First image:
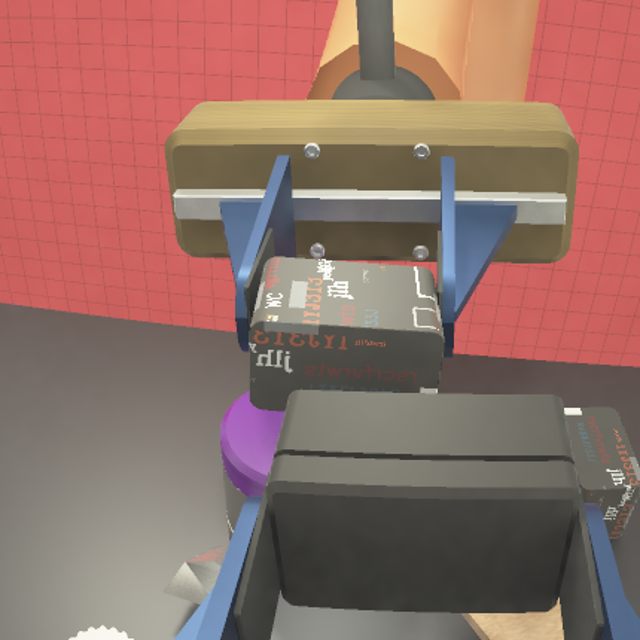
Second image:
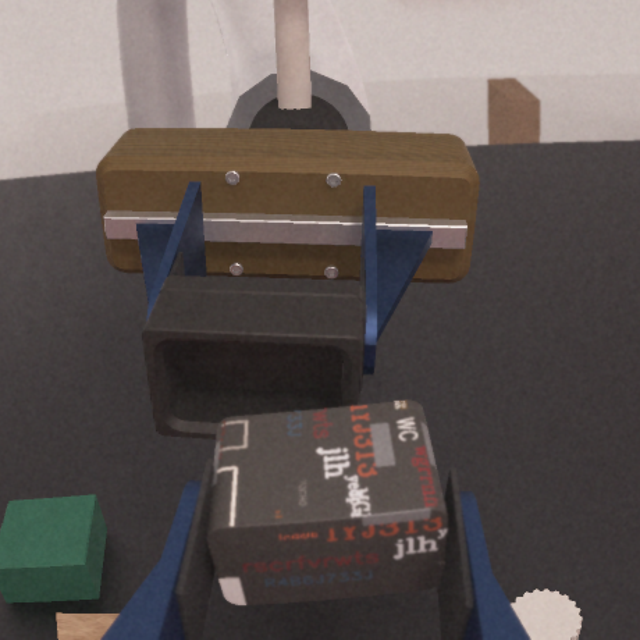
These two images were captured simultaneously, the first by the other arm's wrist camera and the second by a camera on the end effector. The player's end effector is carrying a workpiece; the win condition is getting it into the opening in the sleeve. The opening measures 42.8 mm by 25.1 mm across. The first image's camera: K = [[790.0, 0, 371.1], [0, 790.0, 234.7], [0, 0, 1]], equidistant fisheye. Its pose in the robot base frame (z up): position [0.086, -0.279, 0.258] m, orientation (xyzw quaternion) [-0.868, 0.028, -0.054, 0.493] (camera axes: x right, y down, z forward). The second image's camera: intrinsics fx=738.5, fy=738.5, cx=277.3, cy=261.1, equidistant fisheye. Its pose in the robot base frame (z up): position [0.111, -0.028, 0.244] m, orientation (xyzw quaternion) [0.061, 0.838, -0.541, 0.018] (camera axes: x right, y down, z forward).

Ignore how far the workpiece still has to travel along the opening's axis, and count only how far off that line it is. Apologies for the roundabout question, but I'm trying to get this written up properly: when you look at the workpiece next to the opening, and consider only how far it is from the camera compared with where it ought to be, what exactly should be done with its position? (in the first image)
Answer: Move it farther from the camera
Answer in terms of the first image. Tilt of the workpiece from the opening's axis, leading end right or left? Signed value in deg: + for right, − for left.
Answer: 5
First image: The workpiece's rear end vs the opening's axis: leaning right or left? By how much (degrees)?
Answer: 5° left
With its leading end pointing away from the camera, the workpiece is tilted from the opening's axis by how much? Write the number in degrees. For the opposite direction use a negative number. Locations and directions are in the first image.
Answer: -1
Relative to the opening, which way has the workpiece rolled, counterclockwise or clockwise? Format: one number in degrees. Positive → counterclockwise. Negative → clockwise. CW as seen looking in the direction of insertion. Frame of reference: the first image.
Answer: 6
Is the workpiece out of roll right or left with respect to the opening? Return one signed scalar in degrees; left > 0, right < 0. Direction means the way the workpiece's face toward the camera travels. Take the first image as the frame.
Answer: -6
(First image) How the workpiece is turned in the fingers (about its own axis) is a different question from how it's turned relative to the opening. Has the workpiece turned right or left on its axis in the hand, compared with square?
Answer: Right
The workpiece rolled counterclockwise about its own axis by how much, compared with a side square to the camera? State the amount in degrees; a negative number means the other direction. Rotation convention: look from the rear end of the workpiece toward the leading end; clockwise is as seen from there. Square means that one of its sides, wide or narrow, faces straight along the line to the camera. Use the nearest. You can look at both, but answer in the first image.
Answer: 3
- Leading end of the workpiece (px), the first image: [344, 373]
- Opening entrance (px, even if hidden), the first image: [424, 458]
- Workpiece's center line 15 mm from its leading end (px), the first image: [345, 335]
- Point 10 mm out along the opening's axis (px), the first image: [425, 426]
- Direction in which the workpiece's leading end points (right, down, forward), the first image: [0.01, 0.44, -0.90]
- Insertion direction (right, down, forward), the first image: [-0.07, 0.45, -0.89]
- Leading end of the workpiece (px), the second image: [323, 452]
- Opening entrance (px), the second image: [252, 391]
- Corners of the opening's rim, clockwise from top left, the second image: [159, 344], [343, 352], [339, 434], [170, 425]
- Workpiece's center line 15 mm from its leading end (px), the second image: [327, 504]
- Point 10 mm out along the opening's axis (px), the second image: [247, 418]
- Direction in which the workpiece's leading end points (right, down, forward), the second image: [0.00, -0.49, 0.87]
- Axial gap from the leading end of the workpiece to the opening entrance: 23 mm
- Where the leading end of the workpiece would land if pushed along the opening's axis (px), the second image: [327, 383]
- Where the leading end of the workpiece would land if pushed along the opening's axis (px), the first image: [332, 443]
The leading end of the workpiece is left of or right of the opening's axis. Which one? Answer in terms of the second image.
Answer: Right
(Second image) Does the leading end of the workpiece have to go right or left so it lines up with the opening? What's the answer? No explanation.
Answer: Left
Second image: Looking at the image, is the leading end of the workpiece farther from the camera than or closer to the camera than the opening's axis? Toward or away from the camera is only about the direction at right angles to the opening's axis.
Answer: Closer
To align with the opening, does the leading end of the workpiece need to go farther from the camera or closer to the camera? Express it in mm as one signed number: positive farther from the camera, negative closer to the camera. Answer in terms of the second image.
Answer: 5
